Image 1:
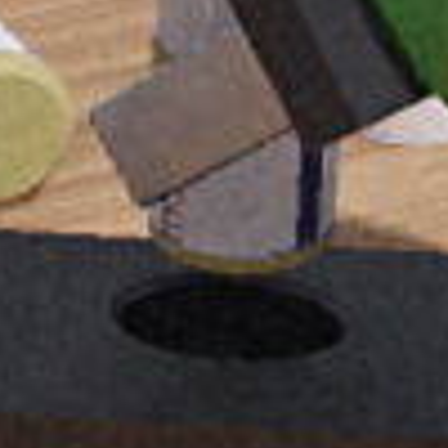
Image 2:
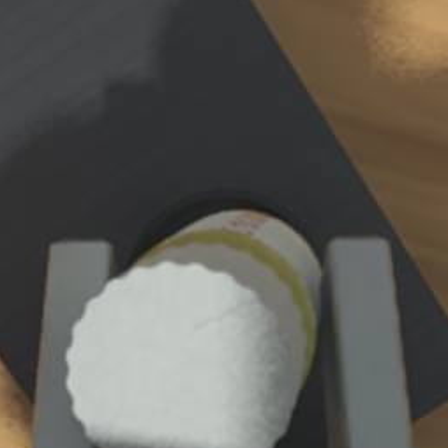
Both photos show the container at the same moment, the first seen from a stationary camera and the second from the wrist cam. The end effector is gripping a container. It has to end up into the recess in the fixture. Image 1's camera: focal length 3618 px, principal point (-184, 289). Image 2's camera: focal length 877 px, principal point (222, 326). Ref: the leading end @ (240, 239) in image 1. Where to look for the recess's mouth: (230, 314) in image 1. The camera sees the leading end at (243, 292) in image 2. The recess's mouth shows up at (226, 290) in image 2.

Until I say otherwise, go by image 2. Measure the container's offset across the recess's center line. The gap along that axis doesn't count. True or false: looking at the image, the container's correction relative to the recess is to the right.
False
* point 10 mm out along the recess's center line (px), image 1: (235, 230)
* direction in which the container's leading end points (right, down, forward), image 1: [0.03, 0.85, 0.53]
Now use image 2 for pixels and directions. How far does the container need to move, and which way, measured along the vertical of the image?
0.7 mm toward the bottom
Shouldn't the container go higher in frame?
No
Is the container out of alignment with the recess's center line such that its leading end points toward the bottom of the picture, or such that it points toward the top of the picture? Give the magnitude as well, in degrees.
up, 5 degrees
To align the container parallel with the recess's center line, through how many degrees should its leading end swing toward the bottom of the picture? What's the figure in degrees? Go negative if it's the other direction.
5
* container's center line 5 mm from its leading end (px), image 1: (241, 200)
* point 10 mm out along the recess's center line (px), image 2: (226, 299)
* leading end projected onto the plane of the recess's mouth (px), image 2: (241, 285)
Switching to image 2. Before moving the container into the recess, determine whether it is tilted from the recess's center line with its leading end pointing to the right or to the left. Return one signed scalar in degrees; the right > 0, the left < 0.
10
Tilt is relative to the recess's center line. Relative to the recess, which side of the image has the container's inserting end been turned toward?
Right
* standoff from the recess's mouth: 8.3 mm
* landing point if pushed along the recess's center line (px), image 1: (235, 307)
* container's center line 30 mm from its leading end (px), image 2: (197, 353)
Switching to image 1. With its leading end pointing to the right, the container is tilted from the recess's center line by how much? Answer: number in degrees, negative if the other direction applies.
1
